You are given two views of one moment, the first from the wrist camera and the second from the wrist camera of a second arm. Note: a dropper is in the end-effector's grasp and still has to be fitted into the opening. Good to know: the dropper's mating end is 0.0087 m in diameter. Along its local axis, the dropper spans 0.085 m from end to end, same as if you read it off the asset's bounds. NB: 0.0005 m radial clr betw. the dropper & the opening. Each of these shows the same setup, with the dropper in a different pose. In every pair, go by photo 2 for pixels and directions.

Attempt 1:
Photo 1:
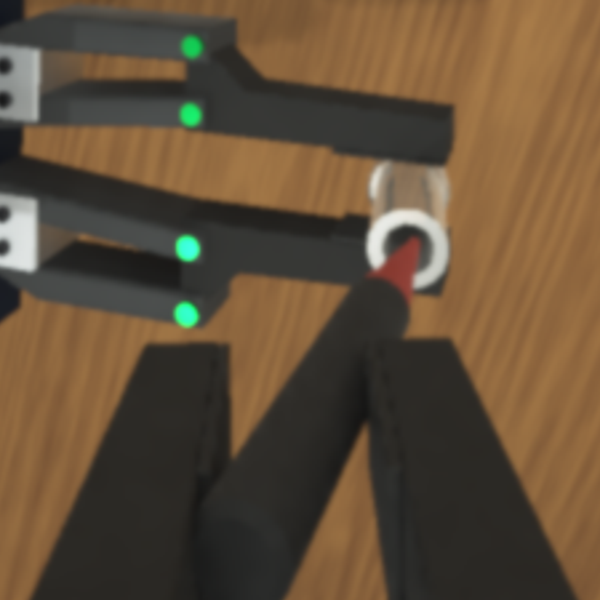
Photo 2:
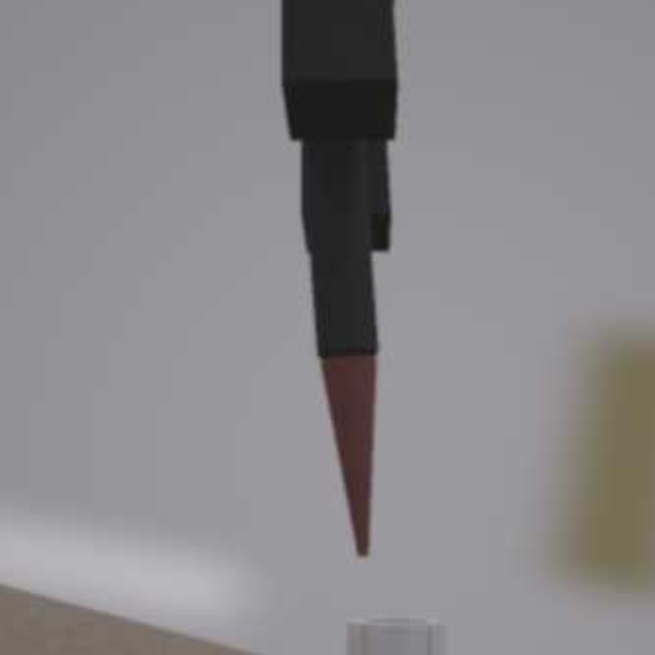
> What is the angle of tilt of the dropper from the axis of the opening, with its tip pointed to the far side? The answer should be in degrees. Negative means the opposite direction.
10
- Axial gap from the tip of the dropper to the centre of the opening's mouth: 9.5 mm

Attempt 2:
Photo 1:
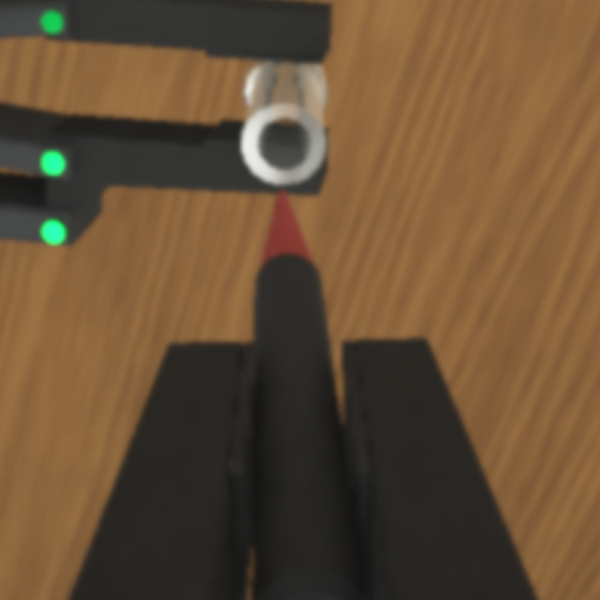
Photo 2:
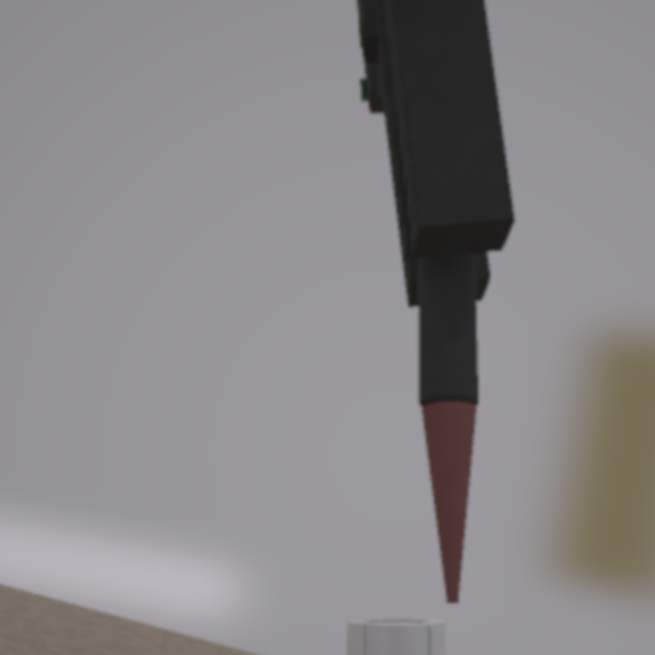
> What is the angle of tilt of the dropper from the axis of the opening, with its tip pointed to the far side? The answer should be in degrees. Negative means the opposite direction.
-2
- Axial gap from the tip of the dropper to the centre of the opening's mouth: 2.6 mm

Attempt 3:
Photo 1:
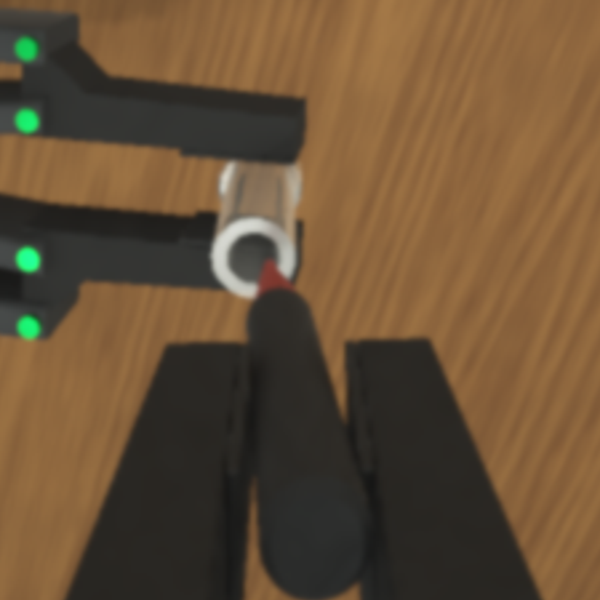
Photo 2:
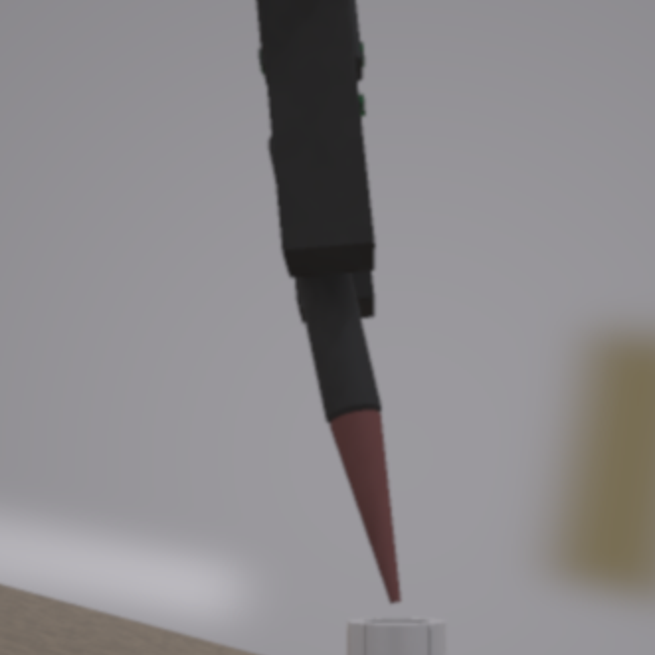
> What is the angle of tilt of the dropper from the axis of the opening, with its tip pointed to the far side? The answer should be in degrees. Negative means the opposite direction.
-4
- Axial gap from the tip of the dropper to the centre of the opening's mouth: 2.5 mm

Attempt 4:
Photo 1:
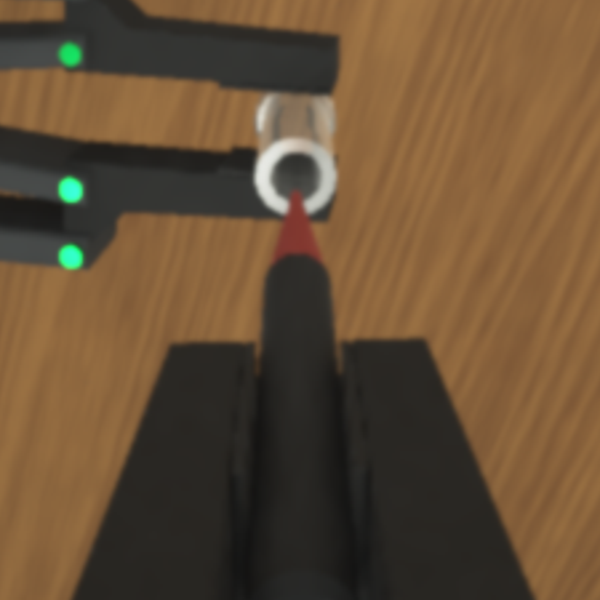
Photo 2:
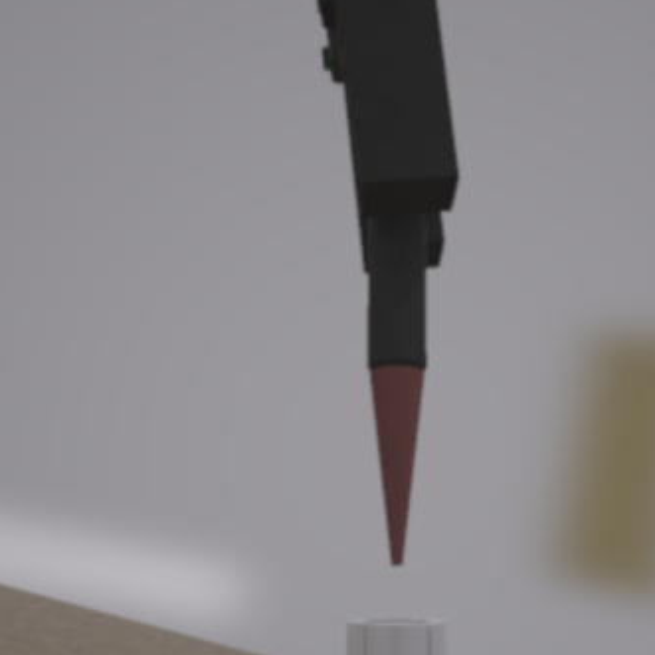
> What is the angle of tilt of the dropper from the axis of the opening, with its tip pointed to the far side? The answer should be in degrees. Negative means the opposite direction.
0
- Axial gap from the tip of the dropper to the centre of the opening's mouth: 8.1 mm
